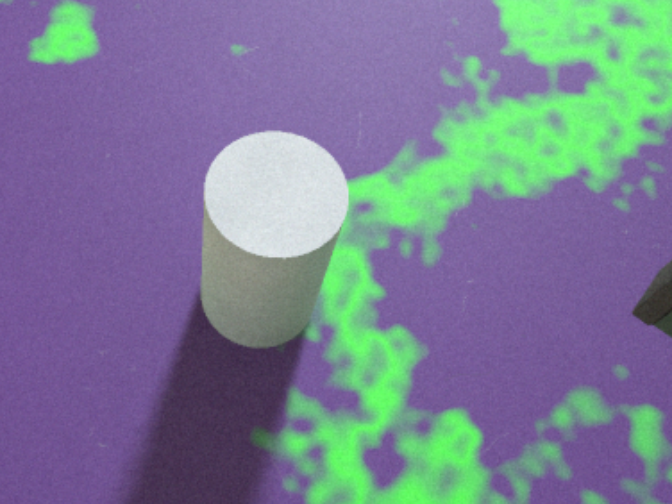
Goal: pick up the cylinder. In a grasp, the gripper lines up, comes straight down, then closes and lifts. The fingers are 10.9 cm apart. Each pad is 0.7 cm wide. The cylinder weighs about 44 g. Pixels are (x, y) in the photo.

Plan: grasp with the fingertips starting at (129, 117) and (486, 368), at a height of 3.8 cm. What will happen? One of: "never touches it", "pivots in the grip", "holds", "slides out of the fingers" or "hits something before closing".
holds
